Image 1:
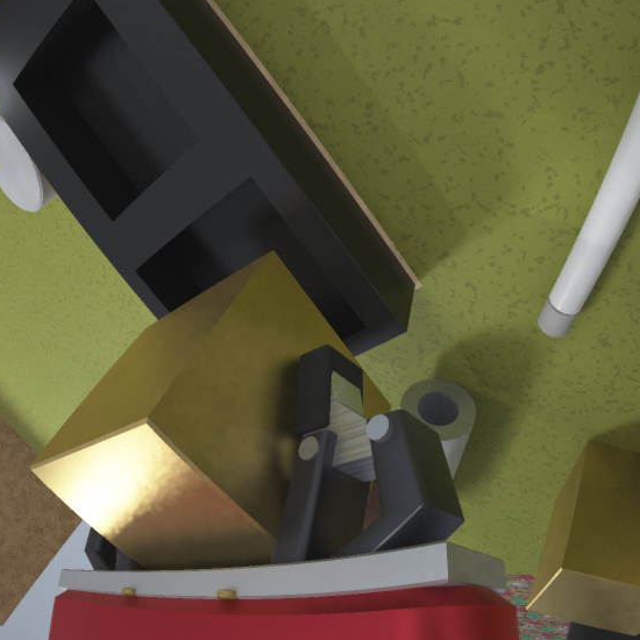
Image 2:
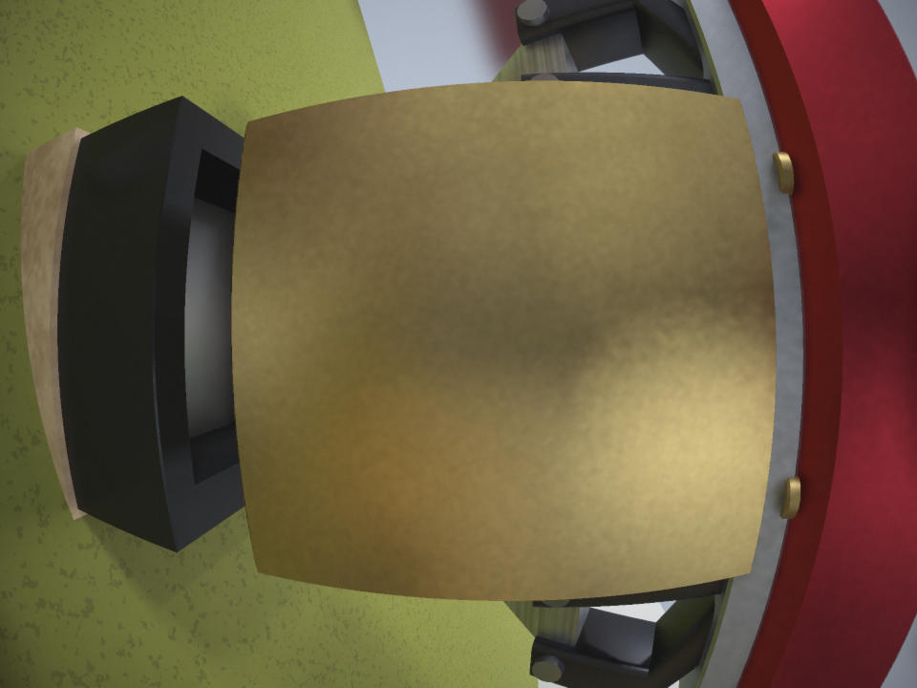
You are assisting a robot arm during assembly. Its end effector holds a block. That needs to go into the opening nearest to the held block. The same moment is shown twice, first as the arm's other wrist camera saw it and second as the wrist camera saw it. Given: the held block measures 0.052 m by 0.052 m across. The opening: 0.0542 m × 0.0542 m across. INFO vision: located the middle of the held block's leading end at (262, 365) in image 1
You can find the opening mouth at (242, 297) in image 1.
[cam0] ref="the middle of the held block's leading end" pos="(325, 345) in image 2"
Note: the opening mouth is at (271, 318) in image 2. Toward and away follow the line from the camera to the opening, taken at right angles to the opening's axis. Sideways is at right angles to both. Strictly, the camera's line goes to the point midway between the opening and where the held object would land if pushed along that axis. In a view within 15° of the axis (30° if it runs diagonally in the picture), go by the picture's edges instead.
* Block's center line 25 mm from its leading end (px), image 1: (226, 429)
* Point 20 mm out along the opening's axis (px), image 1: (216, 333)
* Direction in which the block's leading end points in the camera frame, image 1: [0.21, -0.53, 0.82]
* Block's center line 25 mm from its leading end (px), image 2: (481, 341)
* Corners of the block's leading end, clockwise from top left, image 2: (245, 129), (373, 231), (378, 457), (255, 564)
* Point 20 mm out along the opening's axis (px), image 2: (359, 319)
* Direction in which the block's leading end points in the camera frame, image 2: [-0.99, 0.02, 0.11]
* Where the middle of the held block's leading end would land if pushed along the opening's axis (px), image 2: (230, 342)
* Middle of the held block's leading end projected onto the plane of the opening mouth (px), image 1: (282, 327)
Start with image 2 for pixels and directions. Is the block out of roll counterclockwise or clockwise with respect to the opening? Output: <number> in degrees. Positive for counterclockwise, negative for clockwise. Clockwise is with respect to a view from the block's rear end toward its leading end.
-2
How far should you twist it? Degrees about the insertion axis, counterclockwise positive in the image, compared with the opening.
+2
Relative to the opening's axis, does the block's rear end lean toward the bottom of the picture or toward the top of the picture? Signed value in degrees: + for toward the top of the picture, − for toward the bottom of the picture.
3
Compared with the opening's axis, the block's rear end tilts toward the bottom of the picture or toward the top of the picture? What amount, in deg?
3° up
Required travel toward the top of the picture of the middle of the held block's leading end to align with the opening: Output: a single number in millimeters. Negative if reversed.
4.8
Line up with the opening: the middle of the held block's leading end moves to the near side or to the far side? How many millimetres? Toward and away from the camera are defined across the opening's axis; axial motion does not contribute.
14.4 mm to the far side
